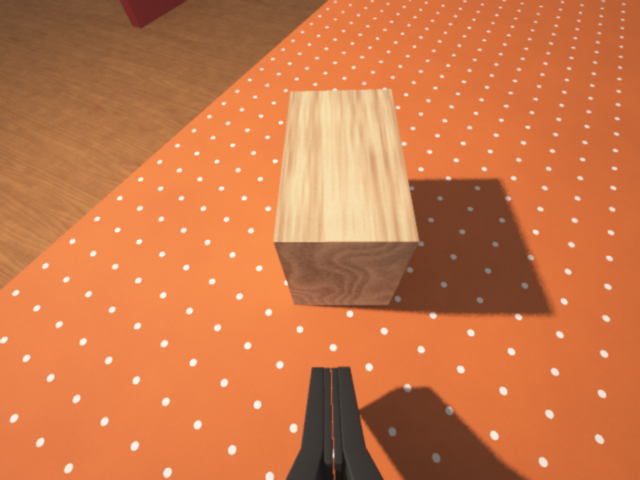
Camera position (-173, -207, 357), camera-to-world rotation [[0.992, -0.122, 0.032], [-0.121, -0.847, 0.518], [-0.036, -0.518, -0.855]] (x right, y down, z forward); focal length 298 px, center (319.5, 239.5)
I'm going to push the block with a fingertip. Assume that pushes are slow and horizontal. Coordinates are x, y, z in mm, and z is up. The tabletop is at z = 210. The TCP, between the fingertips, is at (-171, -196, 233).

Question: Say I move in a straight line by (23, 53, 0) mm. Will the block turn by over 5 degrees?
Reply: Yes.
